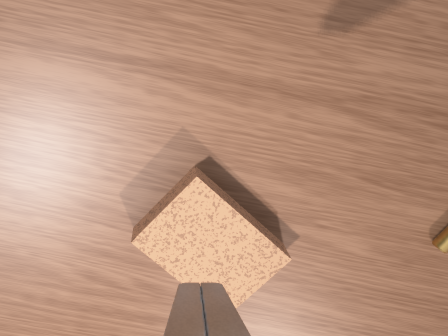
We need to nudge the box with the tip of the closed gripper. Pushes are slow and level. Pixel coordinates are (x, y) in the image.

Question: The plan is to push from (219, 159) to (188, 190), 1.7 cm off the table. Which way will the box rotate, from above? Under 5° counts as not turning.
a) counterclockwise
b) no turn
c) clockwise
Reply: a
